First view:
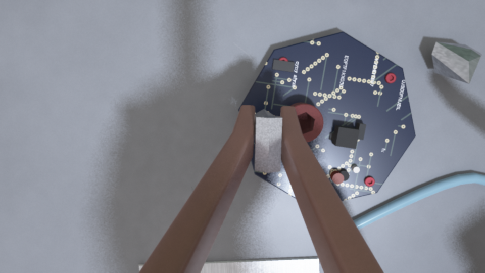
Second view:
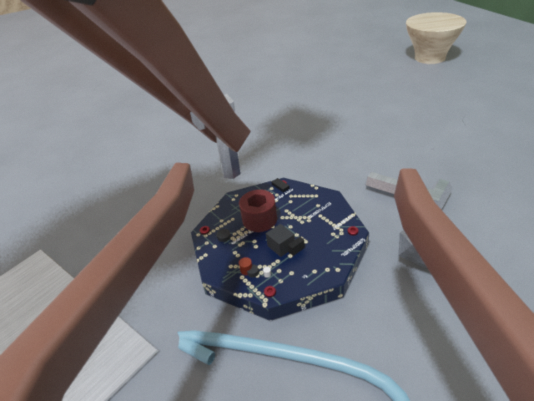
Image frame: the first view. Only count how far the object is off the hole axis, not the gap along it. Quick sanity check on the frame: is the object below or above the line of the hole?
Above

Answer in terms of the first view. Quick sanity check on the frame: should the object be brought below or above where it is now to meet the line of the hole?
Below

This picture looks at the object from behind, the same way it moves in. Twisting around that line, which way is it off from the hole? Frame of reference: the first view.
Counterclockwise.

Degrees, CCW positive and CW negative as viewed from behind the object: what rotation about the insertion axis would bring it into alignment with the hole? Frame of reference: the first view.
-7.1°

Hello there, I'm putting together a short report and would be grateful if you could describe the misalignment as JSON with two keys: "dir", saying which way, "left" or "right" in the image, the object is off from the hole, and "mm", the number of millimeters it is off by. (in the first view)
{"dir": "left", "mm": 19}

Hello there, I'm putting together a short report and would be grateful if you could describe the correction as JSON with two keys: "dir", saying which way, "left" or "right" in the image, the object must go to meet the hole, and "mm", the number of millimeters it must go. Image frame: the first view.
{"dir": "right", "mm": 19}

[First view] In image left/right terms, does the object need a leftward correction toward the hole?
No

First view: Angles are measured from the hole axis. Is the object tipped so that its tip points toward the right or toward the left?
Its tip points toward the left.

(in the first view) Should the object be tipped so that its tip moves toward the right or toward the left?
Its tip should move toward the right.
